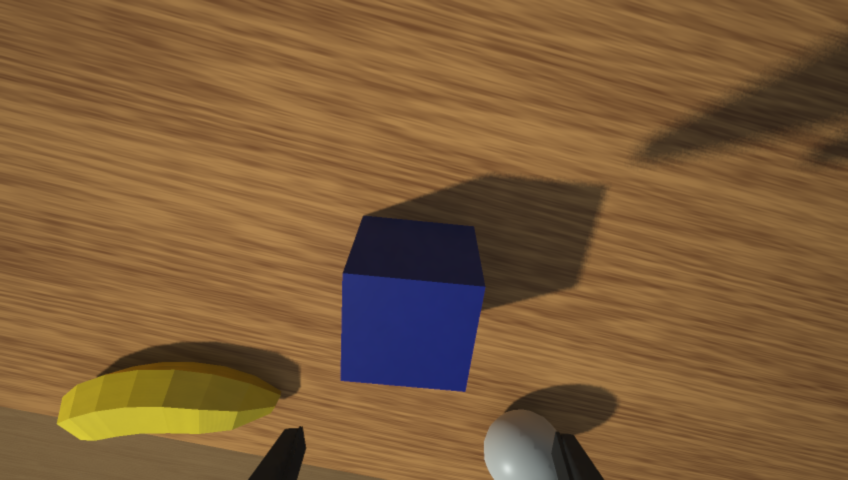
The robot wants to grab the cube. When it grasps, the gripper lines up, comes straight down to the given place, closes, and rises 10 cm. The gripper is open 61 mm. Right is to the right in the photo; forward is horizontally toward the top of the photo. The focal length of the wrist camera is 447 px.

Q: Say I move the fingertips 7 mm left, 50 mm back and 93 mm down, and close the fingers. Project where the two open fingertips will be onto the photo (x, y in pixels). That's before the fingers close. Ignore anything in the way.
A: (351, 345) and (478, 347)

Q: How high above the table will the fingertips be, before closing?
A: 11 mm

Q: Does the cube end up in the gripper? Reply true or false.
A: false

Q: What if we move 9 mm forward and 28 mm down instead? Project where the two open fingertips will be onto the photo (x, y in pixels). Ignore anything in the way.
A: (325, 335) and (534, 339)

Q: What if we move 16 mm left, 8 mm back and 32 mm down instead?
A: (282, 368) and (473, 371)
